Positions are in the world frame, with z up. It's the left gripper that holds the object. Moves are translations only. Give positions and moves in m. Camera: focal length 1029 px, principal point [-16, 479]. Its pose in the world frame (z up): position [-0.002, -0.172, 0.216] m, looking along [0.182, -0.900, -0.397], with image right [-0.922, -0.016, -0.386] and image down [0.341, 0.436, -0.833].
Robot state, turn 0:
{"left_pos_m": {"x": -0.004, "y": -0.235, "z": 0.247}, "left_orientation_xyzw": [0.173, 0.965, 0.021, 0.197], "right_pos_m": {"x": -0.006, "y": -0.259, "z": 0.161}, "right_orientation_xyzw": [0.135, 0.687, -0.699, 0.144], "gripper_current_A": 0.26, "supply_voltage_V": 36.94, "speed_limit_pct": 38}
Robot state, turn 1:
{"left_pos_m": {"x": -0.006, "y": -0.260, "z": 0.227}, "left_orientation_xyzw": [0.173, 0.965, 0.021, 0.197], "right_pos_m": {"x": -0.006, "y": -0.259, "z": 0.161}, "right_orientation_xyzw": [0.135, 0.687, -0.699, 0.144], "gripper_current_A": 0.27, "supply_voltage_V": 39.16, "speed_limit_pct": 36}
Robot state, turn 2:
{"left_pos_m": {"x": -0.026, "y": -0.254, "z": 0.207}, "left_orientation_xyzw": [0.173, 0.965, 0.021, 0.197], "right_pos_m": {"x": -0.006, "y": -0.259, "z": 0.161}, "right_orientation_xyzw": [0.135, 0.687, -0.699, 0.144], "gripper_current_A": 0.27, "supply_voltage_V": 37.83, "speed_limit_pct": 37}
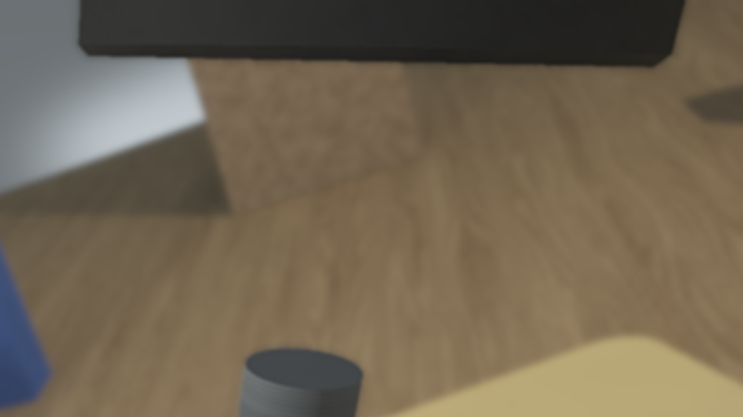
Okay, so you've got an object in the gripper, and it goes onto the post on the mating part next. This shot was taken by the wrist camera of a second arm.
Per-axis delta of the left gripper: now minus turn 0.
{"x": -0.022, "y": -0.019, "z": -0.040}
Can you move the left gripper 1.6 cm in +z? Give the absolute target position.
{"x": -0.026, "y": -0.254, "z": 0.223}
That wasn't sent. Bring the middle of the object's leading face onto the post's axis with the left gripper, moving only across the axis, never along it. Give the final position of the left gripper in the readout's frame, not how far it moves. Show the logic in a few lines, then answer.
Now at {"x": -0.026, "y": -0.254, "z": 0.207}
Move by {"x": 0.001, "y": 0.003, "z": 0.000}
x: -0.026 + 0.001 = -0.025
y: -0.254 + 0.003 = -0.251
z: 0.207 + 0.000 = 0.207
=> {"x": -0.025, "y": -0.251, "z": 0.207}
